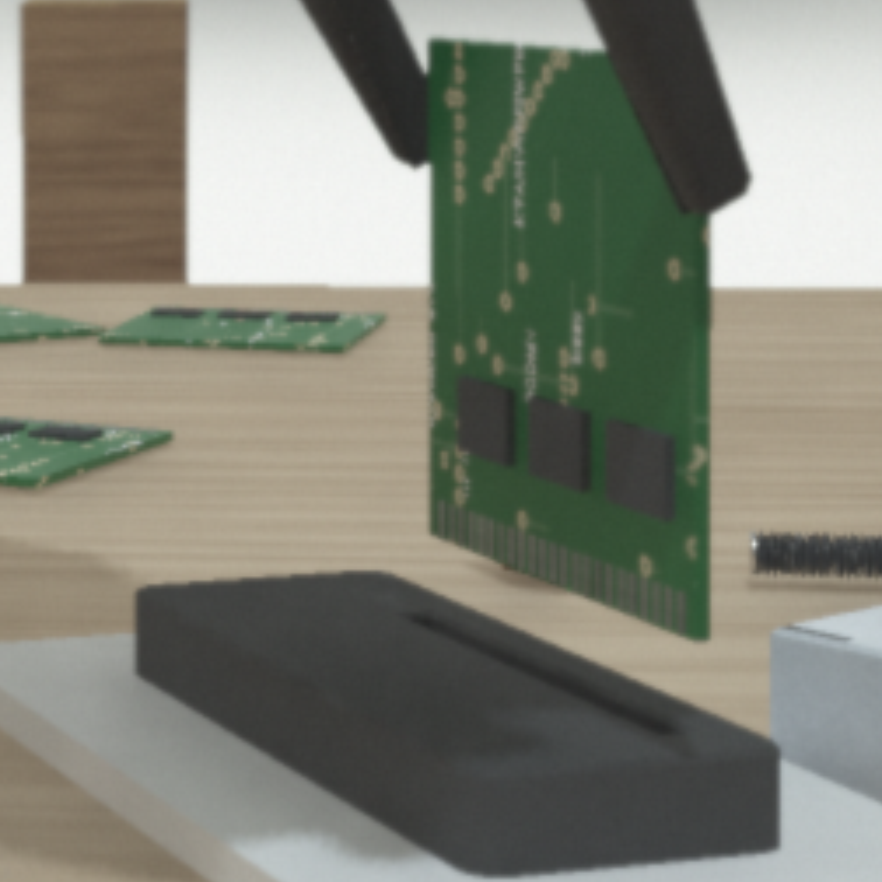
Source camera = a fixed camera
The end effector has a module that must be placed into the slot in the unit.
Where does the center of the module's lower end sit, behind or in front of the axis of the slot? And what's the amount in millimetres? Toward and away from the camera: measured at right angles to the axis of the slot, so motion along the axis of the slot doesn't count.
in front, 14.0 mm

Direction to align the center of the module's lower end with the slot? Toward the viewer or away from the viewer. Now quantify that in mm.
away, 14.0 mm

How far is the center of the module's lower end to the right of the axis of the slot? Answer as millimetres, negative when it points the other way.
2.1

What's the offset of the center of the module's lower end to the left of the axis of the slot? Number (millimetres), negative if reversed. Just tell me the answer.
-2.1

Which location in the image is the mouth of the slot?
(536, 667)

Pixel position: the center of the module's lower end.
(558, 584)

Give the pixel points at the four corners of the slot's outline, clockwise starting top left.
(402, 614), (430, 612), (692, 730), (660, 733)

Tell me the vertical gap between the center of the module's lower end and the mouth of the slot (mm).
11.2 mm

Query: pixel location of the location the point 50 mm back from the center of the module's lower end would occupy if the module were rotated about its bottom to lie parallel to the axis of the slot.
(558, 47)

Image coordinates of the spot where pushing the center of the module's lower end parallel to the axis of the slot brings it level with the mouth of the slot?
(558, 703)
